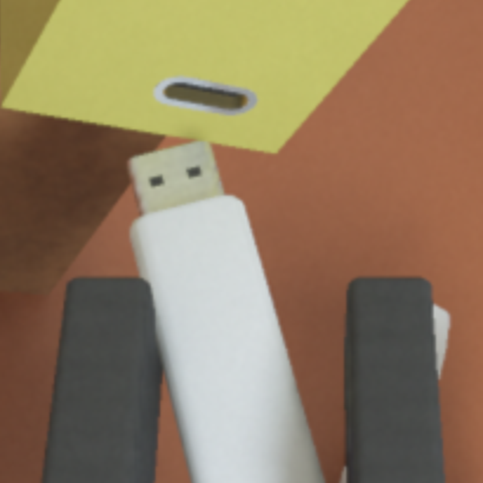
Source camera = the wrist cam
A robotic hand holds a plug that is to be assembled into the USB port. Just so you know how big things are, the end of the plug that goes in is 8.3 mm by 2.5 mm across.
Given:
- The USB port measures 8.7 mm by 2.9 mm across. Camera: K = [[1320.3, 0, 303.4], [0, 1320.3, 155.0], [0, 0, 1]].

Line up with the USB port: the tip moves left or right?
Right
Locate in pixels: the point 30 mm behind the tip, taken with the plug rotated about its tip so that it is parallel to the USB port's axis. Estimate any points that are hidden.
[198, 449]
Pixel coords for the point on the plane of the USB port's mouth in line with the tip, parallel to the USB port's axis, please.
[166, 135]
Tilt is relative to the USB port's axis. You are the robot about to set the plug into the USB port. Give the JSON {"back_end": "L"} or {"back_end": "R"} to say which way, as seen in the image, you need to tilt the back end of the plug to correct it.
{"back_end": "L"}
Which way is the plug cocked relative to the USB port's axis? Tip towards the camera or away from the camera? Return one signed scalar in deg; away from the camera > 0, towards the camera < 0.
-5
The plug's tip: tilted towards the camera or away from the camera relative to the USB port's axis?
Towards
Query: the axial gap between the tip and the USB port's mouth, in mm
2.0 mm
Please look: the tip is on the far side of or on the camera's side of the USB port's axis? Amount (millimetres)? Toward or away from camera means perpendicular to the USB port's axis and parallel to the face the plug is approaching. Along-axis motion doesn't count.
Far side, 5.9 mm
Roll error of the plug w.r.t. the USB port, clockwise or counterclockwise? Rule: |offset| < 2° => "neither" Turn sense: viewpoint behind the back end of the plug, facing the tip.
Counterclockwise
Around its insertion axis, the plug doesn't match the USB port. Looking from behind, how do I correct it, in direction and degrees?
Clockwise by 28°
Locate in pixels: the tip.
[168, 152]
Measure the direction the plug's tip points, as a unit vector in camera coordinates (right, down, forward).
[-0.28, -0.86, 0.43]
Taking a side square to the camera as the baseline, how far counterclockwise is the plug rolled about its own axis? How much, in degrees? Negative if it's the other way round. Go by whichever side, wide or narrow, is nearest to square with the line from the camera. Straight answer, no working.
-3
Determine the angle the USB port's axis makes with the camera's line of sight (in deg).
55°
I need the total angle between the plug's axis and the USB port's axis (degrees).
10°
